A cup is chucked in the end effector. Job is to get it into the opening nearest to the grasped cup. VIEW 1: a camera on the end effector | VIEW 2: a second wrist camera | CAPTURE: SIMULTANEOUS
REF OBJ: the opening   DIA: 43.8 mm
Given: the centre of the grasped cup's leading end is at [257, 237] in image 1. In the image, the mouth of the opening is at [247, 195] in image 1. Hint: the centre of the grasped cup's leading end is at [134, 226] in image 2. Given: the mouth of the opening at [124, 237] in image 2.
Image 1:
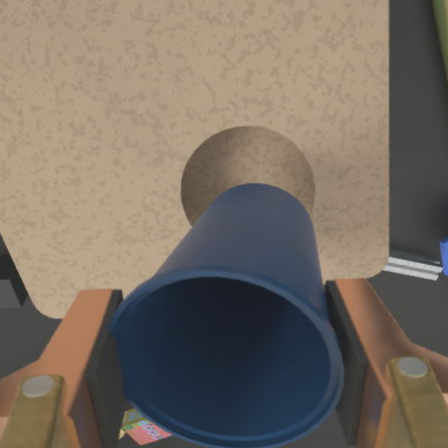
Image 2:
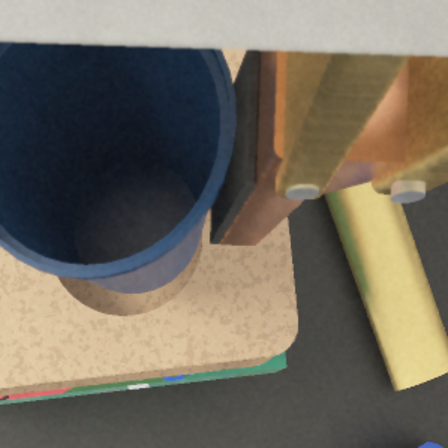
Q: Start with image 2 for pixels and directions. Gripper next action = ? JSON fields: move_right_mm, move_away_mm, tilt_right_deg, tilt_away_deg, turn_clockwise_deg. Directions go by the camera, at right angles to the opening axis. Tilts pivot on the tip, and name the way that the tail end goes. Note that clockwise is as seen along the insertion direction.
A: {"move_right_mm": -2.7, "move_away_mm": 4.1, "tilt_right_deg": 8, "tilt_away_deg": 2, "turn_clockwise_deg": 0}
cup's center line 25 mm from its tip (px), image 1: [245, 284]
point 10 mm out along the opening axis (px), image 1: [247, 206]
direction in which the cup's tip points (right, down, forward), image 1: [0.14, -0.57, 0.81]
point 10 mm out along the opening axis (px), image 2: [124, 226]
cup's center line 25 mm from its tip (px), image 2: [119, 193]
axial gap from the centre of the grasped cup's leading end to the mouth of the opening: 23 mm
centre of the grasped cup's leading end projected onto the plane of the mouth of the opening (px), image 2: [133, 252]
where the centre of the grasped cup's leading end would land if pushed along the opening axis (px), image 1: [256, 206]
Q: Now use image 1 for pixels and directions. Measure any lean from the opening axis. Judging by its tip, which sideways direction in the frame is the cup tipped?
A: Right
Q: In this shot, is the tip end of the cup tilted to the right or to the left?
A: It's tilted to the right.
